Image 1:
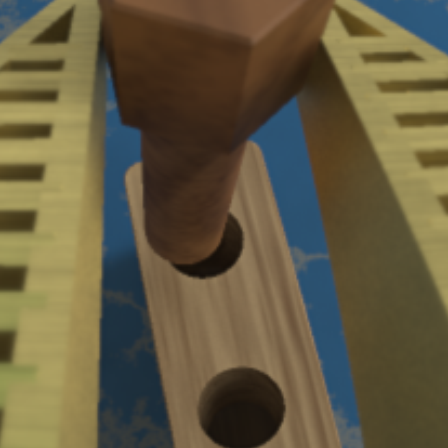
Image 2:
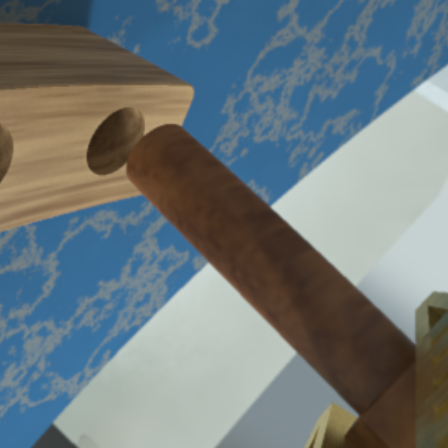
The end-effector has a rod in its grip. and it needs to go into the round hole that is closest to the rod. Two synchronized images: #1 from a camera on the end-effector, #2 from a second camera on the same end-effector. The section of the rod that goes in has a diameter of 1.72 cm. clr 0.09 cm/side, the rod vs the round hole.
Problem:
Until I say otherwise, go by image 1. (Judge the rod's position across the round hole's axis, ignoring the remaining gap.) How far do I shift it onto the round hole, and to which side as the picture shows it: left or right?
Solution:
3.8 mm to the right

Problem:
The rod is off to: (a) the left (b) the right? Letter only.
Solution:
a

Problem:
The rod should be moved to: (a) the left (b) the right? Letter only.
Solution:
b

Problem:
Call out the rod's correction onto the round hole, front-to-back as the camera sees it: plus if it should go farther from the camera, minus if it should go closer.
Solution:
+1.8 mm

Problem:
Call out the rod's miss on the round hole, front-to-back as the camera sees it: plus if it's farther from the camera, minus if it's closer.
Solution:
-1.8 mm

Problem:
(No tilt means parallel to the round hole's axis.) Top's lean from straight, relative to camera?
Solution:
6.6° toward the camera.

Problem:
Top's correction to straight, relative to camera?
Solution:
6.6° away from the camera.

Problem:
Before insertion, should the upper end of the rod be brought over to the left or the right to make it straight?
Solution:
left

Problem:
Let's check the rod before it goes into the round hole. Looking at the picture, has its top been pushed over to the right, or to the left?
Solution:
Right
